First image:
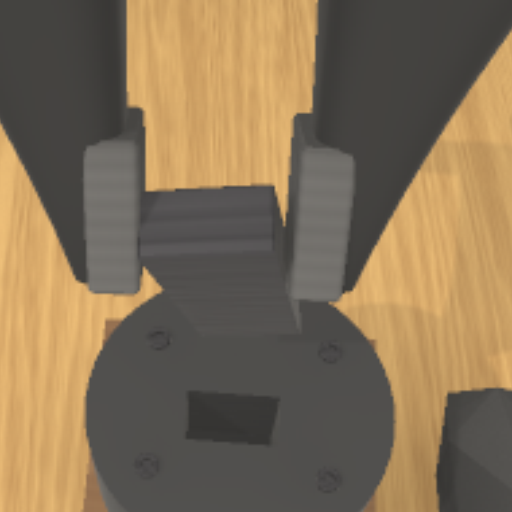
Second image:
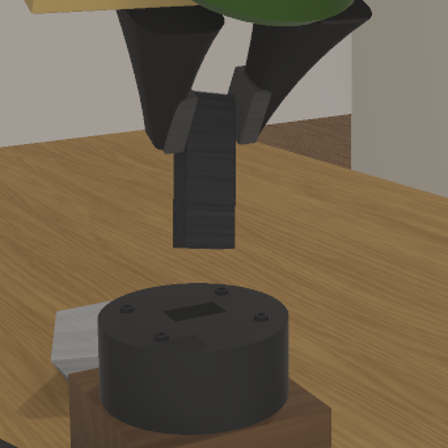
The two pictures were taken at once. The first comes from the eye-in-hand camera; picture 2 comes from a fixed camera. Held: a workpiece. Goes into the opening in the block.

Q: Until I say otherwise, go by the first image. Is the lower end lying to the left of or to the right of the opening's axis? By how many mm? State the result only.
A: right, 0.6 mm
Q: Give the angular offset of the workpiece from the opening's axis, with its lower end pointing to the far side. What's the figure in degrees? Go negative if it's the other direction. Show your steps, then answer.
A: Lower end at [250, 309]
30 mm back along its center line: [223, 255]
If it were straight, that would be at [265, 196]
The difference has a component of 56.4 px to the near side
At about 6.26 px/mm, that's 56.4 / 6.26 = 9.0 mm
Its tail end leans asin(9.0 / 30) = 17° that way, so its lower end points to the far side
Final answer: 17
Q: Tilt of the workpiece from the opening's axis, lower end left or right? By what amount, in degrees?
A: right, 8°
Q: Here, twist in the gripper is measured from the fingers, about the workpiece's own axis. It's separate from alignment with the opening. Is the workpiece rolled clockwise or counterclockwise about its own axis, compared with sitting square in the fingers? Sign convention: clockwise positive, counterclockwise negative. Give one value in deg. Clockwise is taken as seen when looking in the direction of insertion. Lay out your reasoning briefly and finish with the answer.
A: Across its lower end, its midline runs from [201, 311] to [299, 308]
Square in the fingers, that would run from [201, 310] to [299, 310]
So it's rolled about 2° counterclockwise
Final answer: -2
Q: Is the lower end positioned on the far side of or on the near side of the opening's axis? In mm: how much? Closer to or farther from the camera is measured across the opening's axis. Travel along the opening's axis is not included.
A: far side, 9.5 mm
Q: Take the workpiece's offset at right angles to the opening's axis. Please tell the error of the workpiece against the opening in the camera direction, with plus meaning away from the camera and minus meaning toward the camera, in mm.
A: +9.5 mm
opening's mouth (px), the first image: [232, 418]
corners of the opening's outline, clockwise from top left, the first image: [187, 390], [280, 397], [278, 446], [183, 439]
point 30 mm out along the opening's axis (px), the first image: [243, 337]
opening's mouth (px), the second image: [194, 311]
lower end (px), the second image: [203, 248]
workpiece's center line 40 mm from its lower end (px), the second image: [205, 108]
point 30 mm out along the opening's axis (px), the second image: [192, 212]
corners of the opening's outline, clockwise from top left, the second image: [162, 311], [212, 301], [227, 311], [175, 321]
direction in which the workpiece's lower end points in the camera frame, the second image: [-0.01, 0.98, -0.19]
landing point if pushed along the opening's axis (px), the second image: [205, 322]
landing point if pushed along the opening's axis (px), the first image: [242, 370]
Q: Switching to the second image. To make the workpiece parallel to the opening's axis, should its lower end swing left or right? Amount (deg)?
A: right, 1°
